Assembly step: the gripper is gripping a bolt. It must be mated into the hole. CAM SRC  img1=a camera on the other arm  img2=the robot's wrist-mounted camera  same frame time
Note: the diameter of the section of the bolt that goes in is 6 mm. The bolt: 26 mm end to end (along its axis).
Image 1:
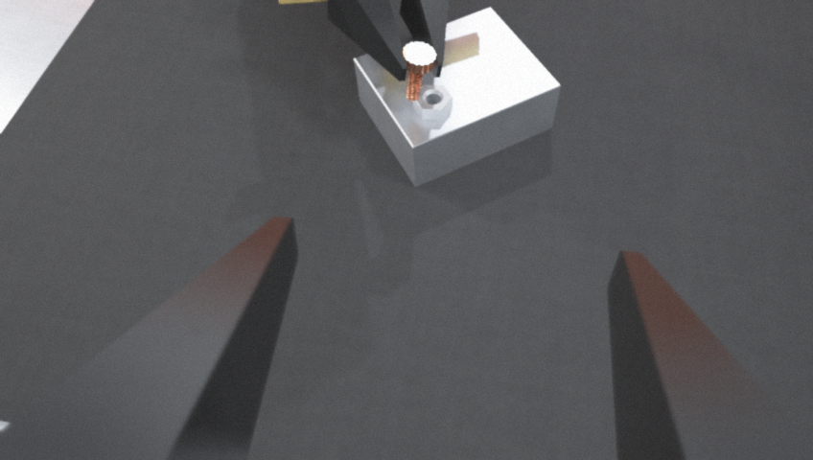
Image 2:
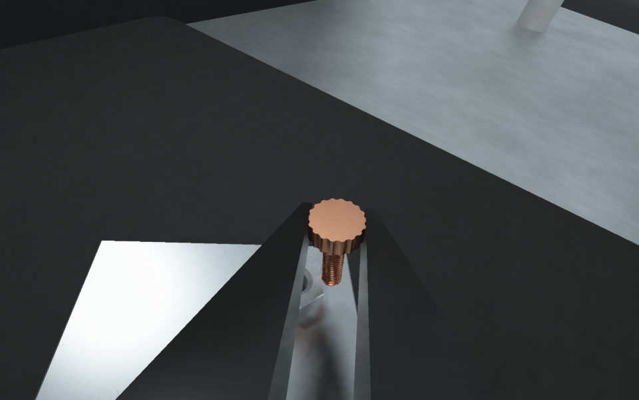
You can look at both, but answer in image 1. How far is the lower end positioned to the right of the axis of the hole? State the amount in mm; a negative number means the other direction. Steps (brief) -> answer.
Lower end at (412, 96), hole at (433, 97)
Gap along the axis ≈ 3.6 mm
Pushed straight in, it lands at (412, 102)
Its miss has a component of 20.4 px to the left
Scale that way ≈ 2.16 px/mm
Offset = 20.4 / 2.16 = 9.4 mm
Answer: -9.4
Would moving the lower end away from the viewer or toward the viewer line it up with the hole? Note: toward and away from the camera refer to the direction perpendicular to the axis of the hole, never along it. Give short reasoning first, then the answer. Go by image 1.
Image 1: lower end at (412, 96), hole at (433, 97)
Image 2: lower end at (331, 278), hole at (296, 279)
Let g be the gap along the axis, d the offset away from image 1's camera, and s the offset to the right in image 1
s ≈ -9.4 mm
In image 1 it looks 0.3 mm out along the axis: 0.7 g + 0.72 d + 0.02 s = 0.3
In image 2 it looks 3.0 mm out along the axis: 0.52 g - 0.84 d + 0.15 s = 3.0
Solving: g = 3.7 mm, d = -2.9 mm
Answer: away
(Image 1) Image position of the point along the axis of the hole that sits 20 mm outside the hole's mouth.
(432, 64)
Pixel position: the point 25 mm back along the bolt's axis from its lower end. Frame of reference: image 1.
(419, 54)
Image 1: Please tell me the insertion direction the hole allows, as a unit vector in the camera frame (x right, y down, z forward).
[0.03, 0.54, 0.84]
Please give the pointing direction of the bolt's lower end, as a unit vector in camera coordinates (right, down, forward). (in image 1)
[-0.12, 0.56, 0.82]
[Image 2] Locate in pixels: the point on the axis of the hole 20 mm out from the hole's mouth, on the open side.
(307, 239)
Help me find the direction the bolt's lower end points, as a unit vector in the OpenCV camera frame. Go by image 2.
[-0.03, 0.72, 0.69]
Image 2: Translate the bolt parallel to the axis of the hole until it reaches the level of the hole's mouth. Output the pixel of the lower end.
(328, 284)
